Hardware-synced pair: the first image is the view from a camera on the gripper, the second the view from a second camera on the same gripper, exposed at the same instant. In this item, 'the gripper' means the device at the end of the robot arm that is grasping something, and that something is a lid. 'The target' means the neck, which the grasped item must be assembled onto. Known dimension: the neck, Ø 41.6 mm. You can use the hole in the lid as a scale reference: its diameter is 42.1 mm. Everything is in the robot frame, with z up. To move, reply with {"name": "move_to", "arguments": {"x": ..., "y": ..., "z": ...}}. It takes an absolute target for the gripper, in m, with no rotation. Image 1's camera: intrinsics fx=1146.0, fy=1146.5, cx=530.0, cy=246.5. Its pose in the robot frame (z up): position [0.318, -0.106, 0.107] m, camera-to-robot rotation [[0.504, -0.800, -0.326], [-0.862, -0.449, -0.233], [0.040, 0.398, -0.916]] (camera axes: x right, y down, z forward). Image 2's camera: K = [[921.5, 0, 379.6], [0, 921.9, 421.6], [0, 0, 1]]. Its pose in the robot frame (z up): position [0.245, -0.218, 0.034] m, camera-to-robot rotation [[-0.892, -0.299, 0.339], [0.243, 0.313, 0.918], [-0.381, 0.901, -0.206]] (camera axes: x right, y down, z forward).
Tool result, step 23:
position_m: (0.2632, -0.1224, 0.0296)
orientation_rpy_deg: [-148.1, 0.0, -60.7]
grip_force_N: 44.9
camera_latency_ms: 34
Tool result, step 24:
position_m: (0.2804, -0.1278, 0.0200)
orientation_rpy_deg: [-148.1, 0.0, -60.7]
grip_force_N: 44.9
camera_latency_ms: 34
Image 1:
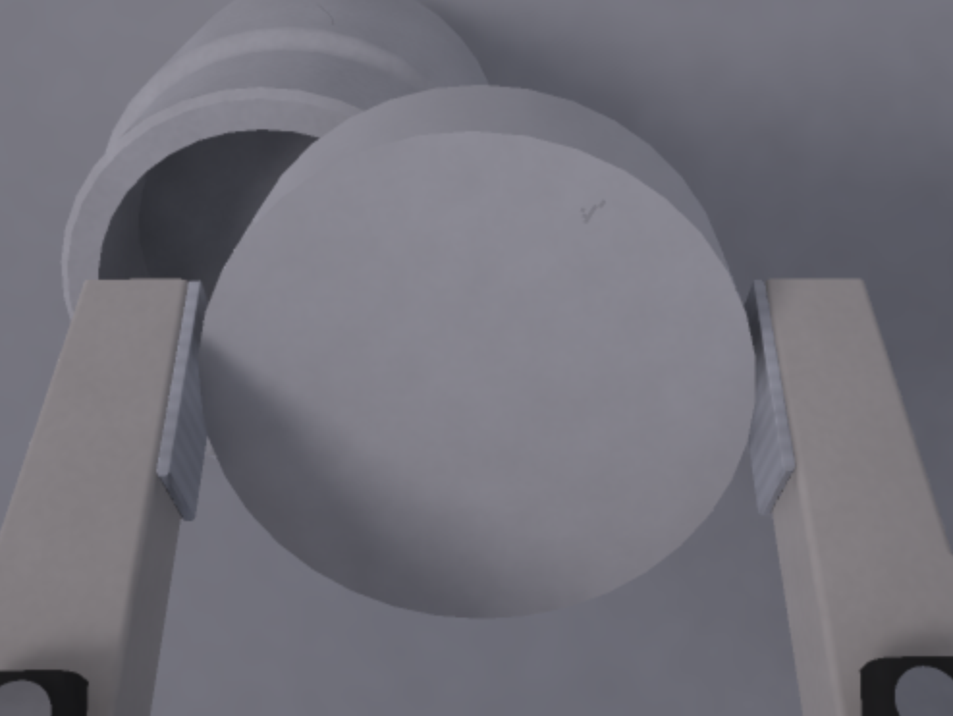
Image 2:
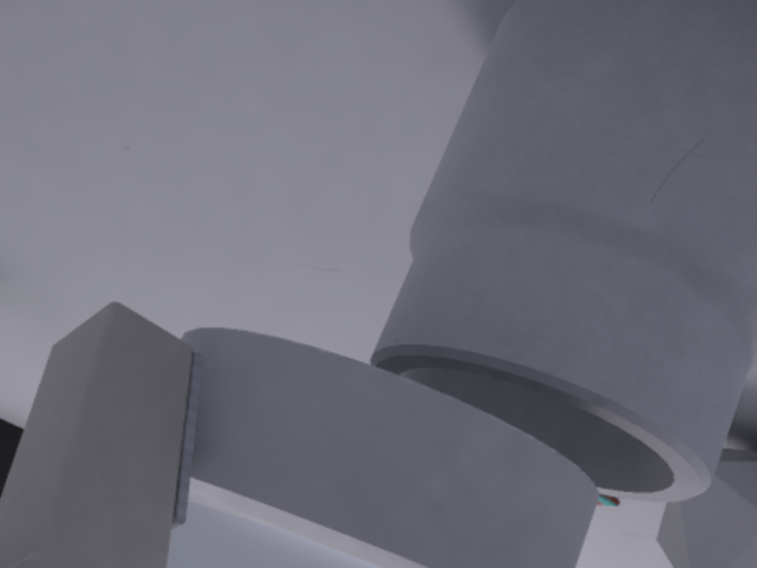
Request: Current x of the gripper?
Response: 0.2804
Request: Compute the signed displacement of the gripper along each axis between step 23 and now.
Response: (0.0172, -0.0054, -0.0096)
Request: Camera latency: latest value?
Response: 34 ms
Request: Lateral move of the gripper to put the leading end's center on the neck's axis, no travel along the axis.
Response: {"name": "move_to", "arguments": {"x": 0.2695, "y": -0.1108, "z": 0.0200}}
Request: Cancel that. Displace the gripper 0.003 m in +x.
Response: {"name": "move_to", "arguments": {"x": 0.2834, "y": -0.1278, "z": 0.0200}}
